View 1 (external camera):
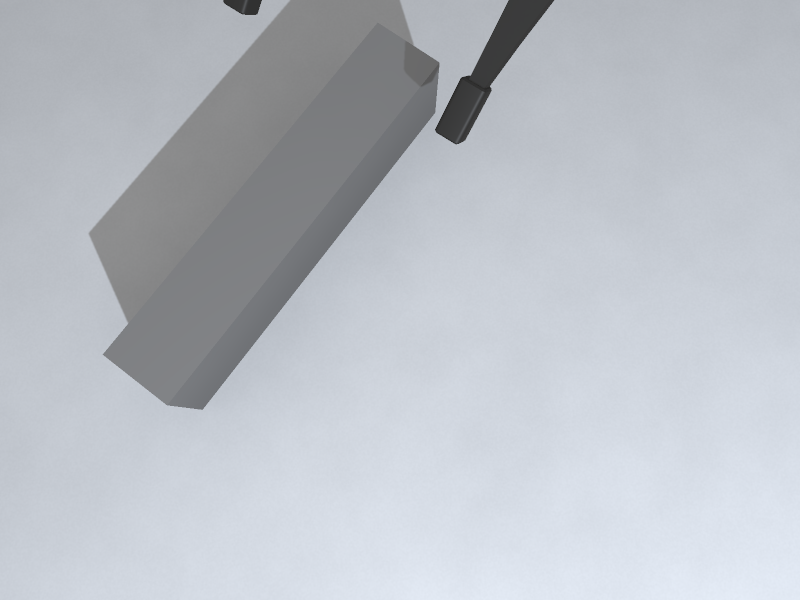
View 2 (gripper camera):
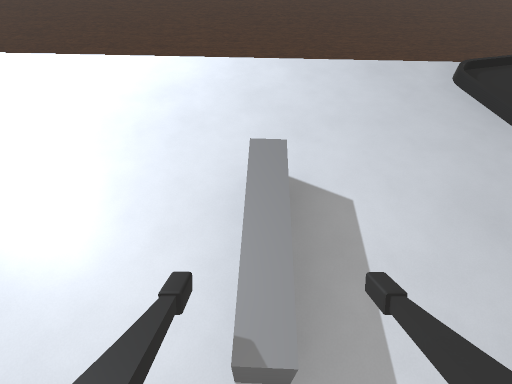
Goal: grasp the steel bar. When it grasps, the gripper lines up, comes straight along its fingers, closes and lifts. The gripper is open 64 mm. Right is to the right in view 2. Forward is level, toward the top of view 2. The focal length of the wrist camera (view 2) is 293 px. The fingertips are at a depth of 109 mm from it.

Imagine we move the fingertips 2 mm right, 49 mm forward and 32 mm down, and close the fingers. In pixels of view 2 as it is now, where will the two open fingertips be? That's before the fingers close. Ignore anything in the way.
[216, 224] and [330, 225]

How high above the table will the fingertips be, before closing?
12 mm

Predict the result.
It's held firmly, and lifts cleanly.
